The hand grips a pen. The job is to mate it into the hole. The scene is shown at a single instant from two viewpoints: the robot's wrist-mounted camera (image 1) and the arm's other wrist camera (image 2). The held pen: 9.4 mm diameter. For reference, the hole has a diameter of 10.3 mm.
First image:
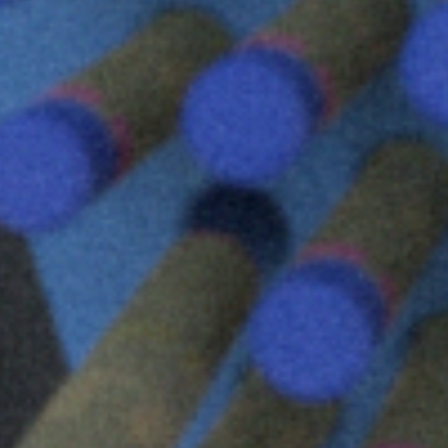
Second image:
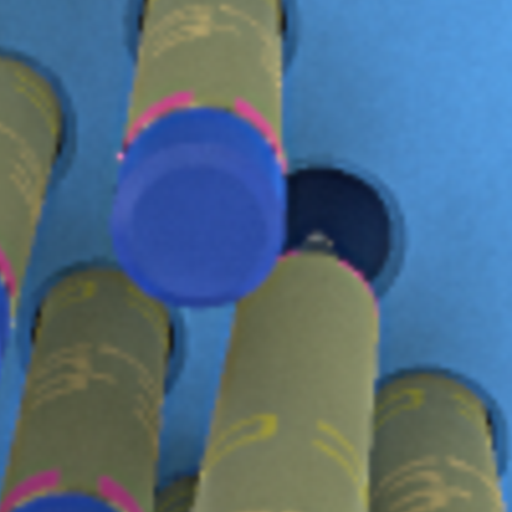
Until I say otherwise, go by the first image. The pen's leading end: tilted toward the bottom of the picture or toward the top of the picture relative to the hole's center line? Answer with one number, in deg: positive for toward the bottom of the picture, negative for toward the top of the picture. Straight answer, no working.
0

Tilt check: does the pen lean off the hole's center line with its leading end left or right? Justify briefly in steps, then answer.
Leading end at [237, 237]
50 mm back along its center line: [133, 398]
If it were straight, that would be at [93, 399]
The difference has a component of 39.9 px right
At about 12.64 px/mm, that's 39.9 / 12.64 = 3.2 mm
Its rear end leans asin(3.2 / 50) = 4° that way, so its leading end points left
=> left

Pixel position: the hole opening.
[236, 236]

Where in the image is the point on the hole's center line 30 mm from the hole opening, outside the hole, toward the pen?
[157, 324]

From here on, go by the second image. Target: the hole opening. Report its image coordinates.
[320, 239]

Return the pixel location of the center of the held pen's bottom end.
[317, 239]

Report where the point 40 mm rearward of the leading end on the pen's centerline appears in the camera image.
[287, 455]

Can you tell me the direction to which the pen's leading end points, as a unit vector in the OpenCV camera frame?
[0.07, -0.27, 0.96]

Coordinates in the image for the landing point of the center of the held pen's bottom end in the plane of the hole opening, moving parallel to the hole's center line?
[317, 239]

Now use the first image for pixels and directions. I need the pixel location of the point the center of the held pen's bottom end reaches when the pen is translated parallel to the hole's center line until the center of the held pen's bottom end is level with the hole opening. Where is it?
[237, 237]
